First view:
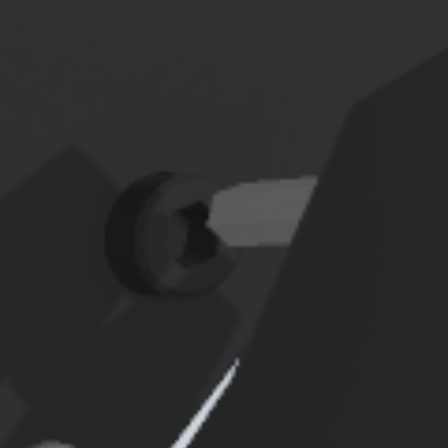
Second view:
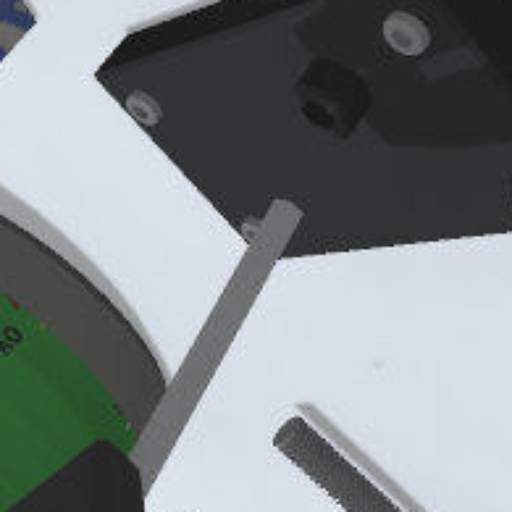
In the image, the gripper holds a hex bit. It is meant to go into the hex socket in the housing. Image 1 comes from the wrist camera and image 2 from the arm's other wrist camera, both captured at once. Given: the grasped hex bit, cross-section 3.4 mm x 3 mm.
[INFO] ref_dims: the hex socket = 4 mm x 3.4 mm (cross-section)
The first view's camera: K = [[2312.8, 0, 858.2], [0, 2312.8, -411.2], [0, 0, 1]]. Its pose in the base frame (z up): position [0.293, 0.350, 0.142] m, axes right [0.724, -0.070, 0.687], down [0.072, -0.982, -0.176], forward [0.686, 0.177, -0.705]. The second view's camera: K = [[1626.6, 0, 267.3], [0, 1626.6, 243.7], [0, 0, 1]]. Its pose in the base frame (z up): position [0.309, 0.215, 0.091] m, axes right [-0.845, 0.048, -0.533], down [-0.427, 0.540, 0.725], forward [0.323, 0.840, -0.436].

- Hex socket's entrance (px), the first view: (193,235)
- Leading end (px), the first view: (234,214)
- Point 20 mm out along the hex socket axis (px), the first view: (376,243)
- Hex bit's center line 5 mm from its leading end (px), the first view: (271,212)
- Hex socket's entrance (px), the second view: (317,115)
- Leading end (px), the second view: (288,208)
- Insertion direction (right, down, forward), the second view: [0.53, -0.73, 0.44]
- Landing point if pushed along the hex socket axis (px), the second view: (341,136)
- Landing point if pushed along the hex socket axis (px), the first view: (152,212)
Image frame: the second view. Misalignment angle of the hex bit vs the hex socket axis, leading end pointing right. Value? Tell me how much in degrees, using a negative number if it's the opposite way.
-6
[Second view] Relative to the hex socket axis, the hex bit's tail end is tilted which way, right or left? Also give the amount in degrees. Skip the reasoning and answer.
Right, 6 deg
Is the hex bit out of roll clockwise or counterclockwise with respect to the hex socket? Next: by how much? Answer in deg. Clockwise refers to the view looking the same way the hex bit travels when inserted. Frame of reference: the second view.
Clockwise, 1 deg
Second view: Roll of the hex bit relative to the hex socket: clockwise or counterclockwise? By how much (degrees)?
Clockwise, 1 deg
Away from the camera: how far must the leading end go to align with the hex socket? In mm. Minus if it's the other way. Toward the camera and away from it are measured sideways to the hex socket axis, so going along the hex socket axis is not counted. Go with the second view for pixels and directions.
-0.5
